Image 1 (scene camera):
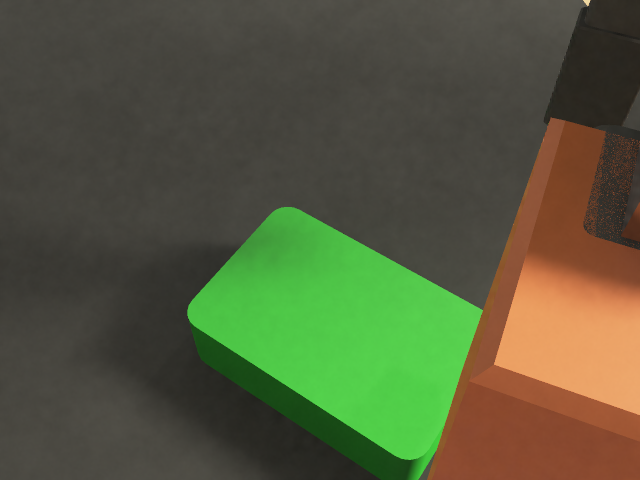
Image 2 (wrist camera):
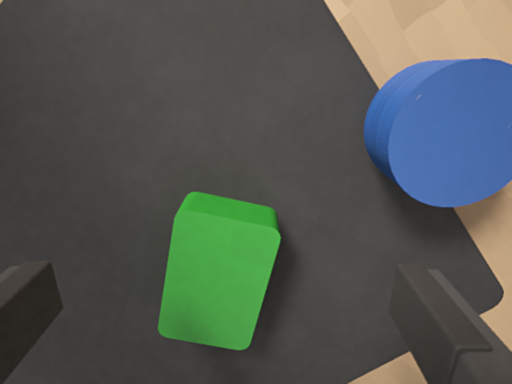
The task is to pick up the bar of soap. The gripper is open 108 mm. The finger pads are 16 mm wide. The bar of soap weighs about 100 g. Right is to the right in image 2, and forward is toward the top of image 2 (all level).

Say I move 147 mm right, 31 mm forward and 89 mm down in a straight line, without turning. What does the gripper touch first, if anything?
The cylinder
